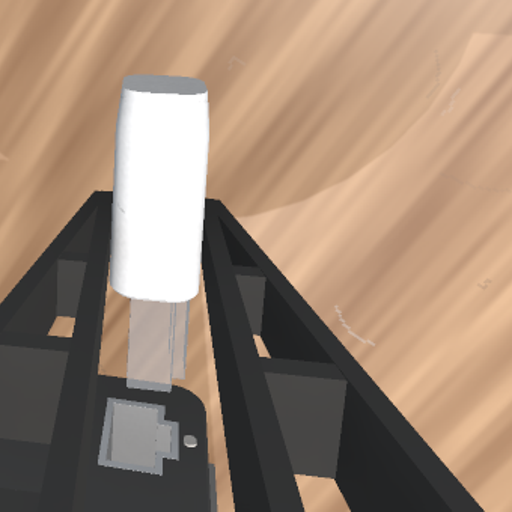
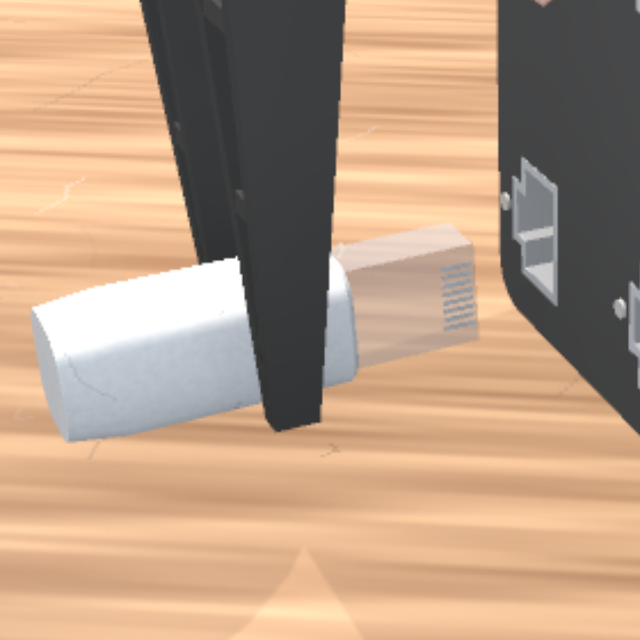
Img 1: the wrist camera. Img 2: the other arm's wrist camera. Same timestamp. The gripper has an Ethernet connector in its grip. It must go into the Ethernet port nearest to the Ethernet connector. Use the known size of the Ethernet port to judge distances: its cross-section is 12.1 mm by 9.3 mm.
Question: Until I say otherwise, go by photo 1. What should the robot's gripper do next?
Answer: Twist the Ethernet connector 3 degrees clockwise, as seen from its tail end. Move the Ethernet connector 1.8 mm left and 5.0 mm to the near side. Then push it straight in.
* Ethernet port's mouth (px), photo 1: (133, 433)
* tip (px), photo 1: (148, 366)
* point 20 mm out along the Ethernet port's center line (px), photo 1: (138, 315)
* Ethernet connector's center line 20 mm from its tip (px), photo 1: (154, 248)
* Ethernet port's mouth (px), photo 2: (539, 231)
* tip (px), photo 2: (465, 280)
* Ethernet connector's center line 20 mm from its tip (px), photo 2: (291, 320)
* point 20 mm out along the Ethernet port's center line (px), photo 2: (367, 266)
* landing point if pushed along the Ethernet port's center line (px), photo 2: (533, 266)
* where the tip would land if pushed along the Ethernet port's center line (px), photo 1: (146, 412)
